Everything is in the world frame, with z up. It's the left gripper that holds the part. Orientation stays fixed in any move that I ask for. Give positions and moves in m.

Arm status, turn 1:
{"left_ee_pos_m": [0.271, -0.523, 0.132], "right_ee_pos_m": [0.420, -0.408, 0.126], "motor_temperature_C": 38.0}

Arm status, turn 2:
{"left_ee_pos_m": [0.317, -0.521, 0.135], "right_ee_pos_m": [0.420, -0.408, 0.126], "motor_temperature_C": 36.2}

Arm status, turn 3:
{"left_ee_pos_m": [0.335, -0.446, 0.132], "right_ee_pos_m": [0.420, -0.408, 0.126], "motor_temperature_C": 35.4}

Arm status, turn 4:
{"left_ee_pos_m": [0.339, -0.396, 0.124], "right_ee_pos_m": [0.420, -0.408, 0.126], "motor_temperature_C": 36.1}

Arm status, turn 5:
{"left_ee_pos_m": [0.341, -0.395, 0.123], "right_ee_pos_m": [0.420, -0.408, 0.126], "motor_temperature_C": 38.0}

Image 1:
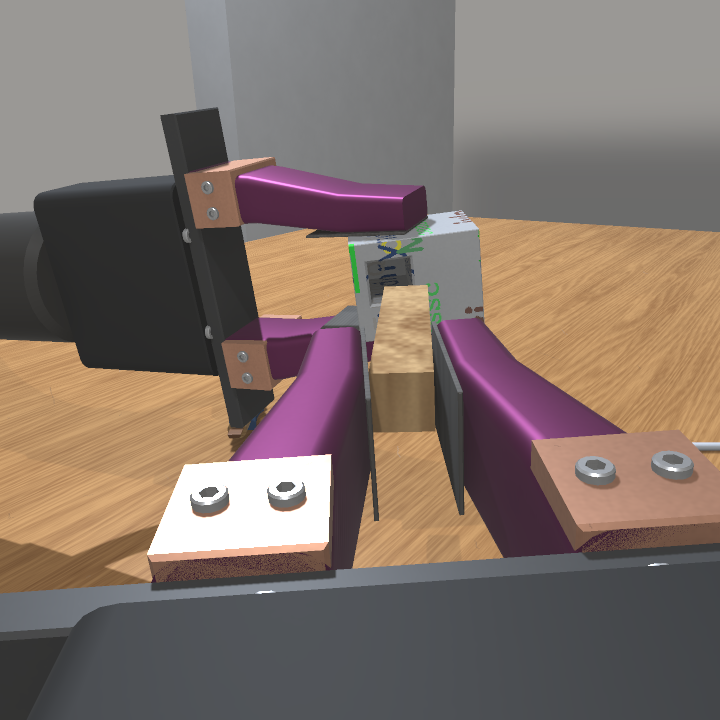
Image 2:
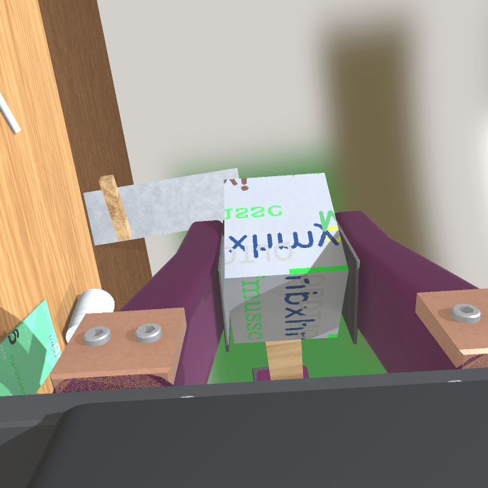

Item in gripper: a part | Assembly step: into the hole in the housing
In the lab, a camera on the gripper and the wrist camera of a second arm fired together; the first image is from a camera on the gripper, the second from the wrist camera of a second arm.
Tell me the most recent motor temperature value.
38.0 C

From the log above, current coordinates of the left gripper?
[0.341, -0.395, 0.123]

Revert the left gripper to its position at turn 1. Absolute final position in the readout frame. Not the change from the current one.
[0.271, -0.523, 0.132]

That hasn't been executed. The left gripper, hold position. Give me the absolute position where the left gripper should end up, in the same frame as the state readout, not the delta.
[0.341, -0.395, 0.123]
